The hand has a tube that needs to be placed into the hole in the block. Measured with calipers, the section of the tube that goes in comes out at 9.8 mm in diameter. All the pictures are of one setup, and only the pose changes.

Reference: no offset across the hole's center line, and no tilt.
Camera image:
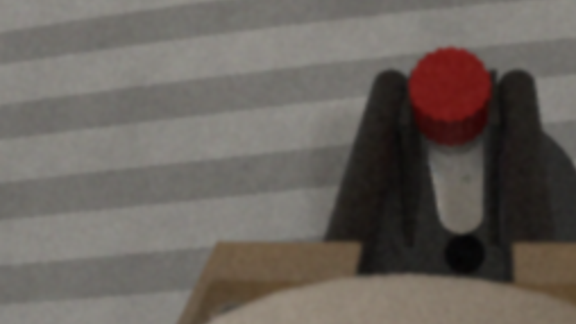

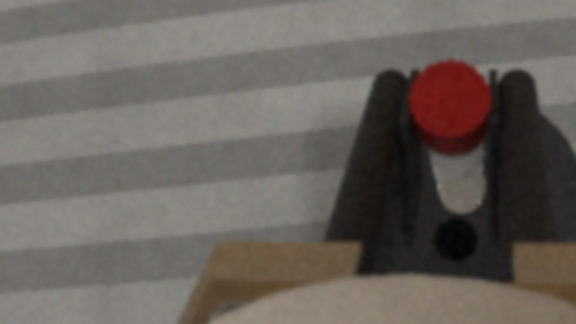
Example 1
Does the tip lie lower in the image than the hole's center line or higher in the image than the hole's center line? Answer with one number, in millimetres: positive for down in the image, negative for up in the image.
-4

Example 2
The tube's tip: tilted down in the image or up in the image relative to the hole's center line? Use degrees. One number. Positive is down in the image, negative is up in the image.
-5
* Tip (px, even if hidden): (461, 192)
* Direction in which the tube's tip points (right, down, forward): [0.00, 0.24, 0.97]

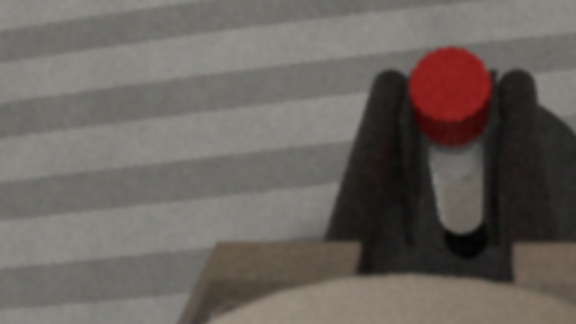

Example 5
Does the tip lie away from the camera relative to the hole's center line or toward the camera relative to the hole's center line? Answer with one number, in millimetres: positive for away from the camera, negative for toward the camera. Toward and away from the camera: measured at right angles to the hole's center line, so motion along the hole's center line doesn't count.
-1

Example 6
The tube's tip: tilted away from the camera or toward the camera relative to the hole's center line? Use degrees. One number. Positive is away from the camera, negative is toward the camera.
+6
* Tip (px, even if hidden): (461, 212)
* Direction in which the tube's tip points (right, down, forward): [0.00, 0.33, 0.94]

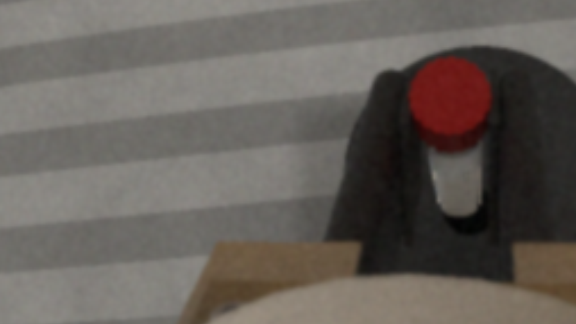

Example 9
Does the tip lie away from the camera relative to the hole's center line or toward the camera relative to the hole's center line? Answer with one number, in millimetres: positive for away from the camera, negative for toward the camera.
+4

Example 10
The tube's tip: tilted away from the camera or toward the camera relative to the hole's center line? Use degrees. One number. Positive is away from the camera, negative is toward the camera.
+5
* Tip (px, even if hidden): (459, 195)
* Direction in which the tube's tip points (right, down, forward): [-0.01, 0.26, 0.97]
